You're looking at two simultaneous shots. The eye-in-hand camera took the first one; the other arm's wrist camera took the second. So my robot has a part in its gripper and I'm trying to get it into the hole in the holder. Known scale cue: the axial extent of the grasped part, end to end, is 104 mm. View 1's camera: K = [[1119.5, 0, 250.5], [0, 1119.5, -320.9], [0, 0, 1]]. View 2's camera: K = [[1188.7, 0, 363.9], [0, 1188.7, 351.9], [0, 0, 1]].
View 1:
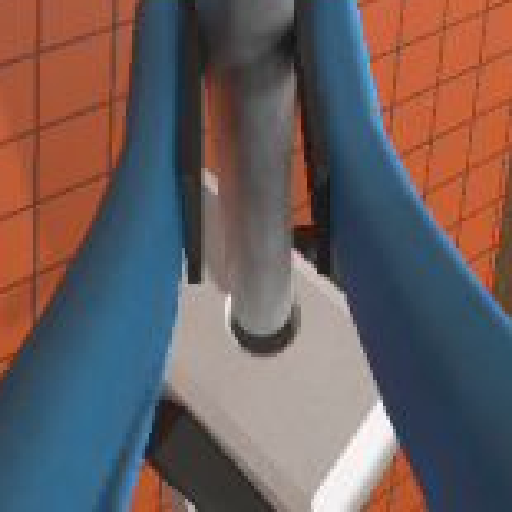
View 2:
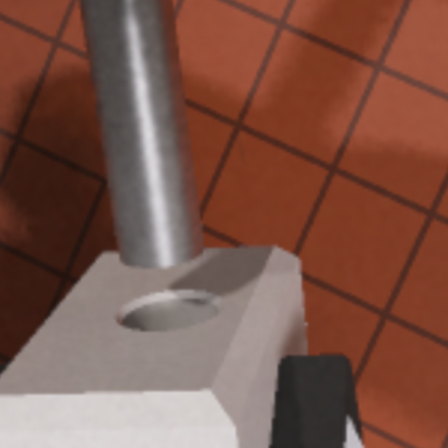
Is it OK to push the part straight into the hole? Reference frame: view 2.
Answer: Yes. It's lined up and straight, so push it straight in.
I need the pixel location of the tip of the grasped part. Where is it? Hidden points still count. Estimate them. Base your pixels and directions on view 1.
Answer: [261, 301]
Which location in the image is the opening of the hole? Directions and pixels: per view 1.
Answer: [262, 314]
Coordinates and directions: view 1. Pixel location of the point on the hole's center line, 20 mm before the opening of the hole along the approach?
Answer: [259, 267]
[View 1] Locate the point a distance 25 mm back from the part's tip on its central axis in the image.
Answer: [258, 237]
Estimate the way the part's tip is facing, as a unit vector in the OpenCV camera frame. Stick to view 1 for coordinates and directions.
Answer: [0.02, 0.70, 0.72]
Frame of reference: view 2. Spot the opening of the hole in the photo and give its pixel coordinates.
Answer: [170, 309]
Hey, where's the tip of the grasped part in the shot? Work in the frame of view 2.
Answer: [162, 253]
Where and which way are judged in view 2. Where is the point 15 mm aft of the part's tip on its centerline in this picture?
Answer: [139, 93]
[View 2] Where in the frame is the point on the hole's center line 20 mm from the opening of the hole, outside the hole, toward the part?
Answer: [140, 101]
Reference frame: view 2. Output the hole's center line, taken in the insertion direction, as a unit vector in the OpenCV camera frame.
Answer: [0.07, 0.91, 0.41]
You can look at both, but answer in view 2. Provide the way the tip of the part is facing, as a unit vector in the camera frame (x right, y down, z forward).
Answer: [0.07, 0.91, 0.41]
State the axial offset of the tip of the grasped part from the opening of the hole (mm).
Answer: 6
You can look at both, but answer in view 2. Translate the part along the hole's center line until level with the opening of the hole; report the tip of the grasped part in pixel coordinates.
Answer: [170, 309]
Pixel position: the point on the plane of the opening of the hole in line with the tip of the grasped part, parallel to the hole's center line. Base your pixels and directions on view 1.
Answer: [262, 314]
